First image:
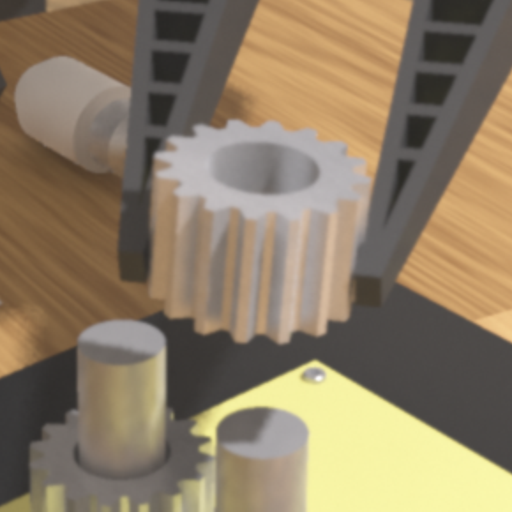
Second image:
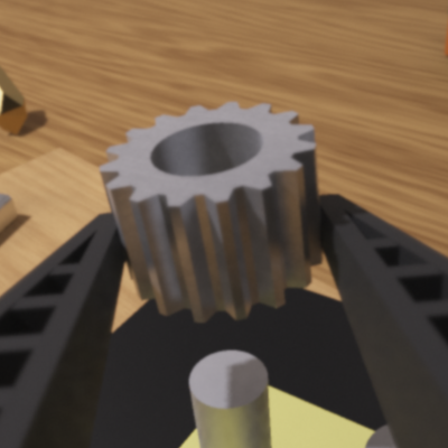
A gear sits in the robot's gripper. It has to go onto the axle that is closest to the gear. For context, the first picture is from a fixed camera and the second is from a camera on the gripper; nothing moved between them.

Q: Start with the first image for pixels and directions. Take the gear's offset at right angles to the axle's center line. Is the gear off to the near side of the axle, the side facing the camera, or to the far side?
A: near
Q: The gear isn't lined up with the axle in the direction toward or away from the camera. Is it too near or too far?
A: Too near
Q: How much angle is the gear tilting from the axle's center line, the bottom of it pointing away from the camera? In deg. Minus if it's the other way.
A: 1.5
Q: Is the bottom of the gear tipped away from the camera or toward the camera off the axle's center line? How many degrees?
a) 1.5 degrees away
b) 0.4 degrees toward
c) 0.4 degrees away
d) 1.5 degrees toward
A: a
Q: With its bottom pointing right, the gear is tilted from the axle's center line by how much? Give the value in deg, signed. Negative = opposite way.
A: -3.3
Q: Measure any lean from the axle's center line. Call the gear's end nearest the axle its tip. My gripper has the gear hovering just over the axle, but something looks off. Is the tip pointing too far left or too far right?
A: Too far left.
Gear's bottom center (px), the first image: (252, 286)
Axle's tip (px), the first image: (262, 431)
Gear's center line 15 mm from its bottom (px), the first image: (260, 192)
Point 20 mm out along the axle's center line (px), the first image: (265, 312)
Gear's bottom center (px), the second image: (226, 257)
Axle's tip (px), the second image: (228, 378)
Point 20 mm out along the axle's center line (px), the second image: (218, 290)
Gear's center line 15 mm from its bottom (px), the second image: (211, 172)
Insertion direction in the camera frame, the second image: [0.08, 0.78, 0.62]
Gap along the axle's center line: 25 mm
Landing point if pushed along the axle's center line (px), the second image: (237, 370)
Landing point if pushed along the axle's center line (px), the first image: (249, 436)
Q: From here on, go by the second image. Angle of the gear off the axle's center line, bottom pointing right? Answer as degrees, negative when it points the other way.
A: 3.5
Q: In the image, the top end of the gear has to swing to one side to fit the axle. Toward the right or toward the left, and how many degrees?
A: Toward the right, 3.5°
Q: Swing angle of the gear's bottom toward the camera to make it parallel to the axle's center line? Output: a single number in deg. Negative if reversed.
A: -0.9
